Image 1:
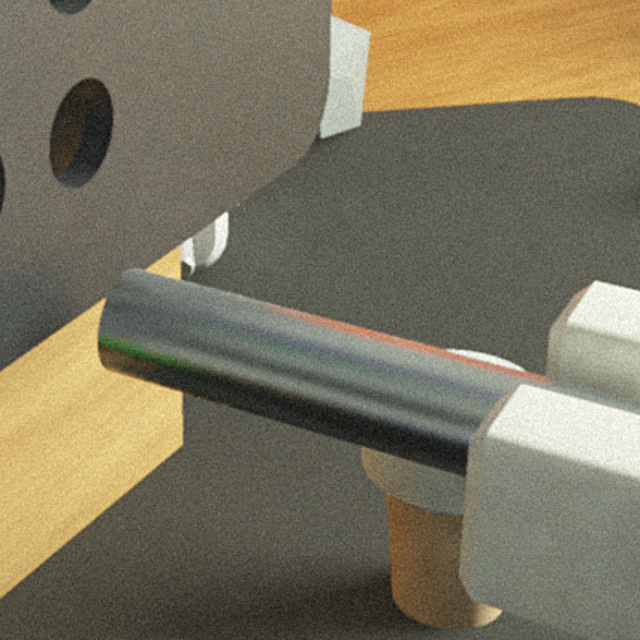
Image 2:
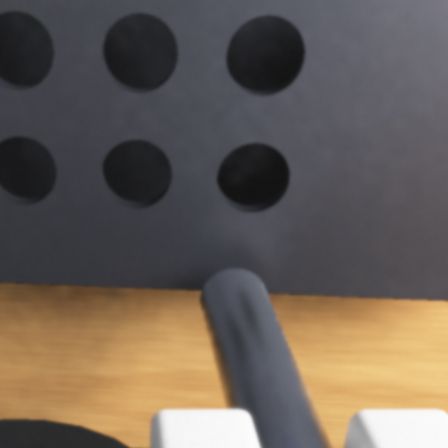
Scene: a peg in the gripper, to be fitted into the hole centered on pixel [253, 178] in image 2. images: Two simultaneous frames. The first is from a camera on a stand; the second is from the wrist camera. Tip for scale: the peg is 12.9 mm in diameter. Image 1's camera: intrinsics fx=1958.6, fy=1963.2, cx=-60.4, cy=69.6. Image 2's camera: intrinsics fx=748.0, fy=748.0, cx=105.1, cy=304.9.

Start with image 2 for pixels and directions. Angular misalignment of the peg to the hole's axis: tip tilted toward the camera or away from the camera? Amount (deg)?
Toward, 3 deg
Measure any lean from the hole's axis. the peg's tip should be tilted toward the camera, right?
no
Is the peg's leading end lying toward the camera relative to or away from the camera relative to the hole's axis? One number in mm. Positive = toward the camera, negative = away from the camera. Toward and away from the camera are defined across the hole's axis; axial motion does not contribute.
-20.4
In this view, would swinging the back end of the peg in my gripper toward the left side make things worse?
No
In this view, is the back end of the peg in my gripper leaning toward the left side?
No
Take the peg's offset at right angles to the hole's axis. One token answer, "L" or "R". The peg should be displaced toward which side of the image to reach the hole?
R
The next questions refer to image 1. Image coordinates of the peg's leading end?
[122, 319]
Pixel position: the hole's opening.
[82, 133]
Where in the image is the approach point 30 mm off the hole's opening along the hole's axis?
[303, 187]
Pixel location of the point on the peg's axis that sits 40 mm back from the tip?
[440, 409]
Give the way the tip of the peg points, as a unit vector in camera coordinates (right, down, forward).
[-0.83, -0.18, 0.52]
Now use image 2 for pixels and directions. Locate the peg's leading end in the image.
[232, 298]
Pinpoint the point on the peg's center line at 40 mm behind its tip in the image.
[275, 424]
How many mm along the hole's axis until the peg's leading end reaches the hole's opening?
7.0 mm
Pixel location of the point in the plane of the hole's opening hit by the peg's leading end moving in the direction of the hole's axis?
[230, 283]
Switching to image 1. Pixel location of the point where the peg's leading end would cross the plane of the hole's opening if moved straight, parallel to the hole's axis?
[75, 305]
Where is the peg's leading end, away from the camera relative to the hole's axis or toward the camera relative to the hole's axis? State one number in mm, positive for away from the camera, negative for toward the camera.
9.0
